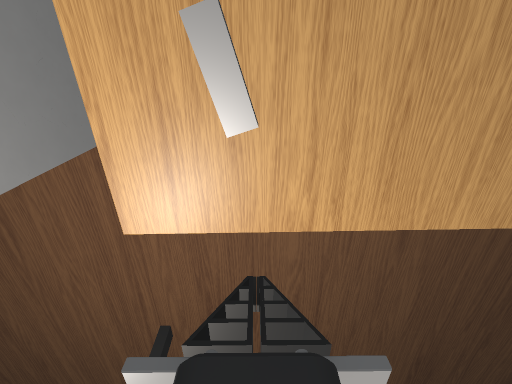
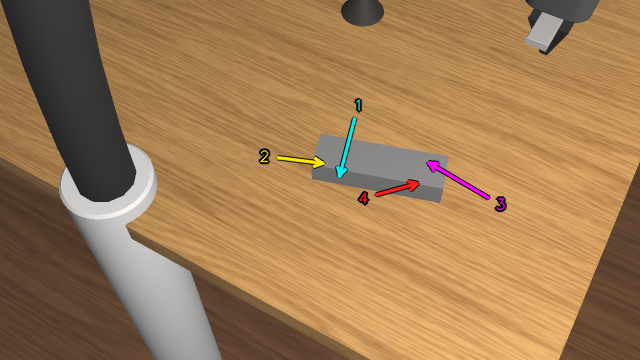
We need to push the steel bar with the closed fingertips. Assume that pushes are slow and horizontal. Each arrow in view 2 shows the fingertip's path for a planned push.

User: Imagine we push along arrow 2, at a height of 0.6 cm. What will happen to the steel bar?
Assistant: It slides along with almost no turn.
